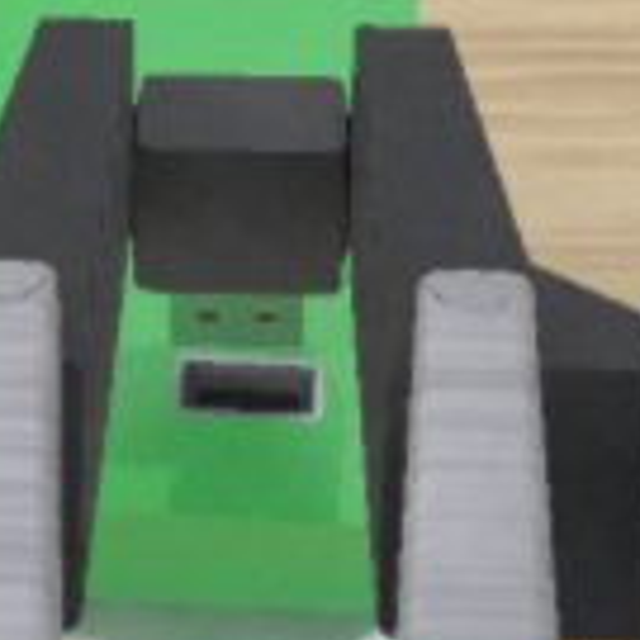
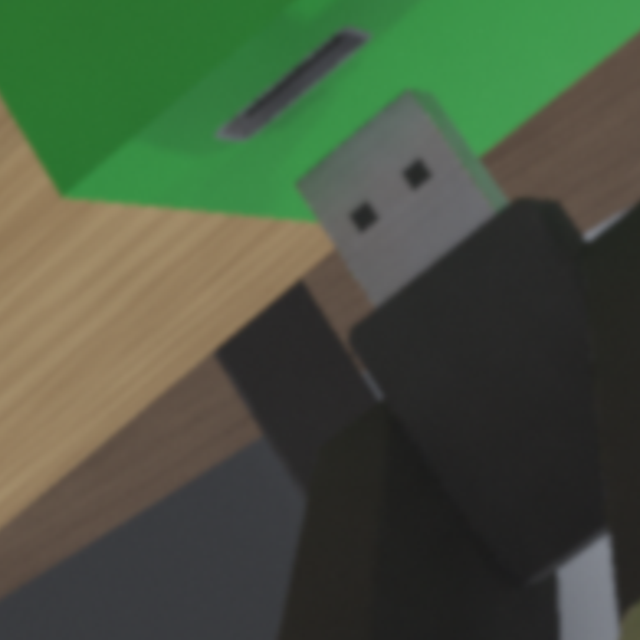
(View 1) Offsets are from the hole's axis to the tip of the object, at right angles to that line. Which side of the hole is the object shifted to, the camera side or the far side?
The far side, 3 mm.

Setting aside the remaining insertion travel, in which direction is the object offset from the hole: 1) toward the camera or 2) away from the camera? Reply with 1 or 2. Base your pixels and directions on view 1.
2

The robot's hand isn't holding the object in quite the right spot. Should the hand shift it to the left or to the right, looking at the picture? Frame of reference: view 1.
It should shift it to the right.

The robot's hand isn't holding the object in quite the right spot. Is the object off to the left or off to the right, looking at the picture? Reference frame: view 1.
It's off to the left.

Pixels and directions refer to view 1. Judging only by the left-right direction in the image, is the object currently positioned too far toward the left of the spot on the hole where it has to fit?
Yes
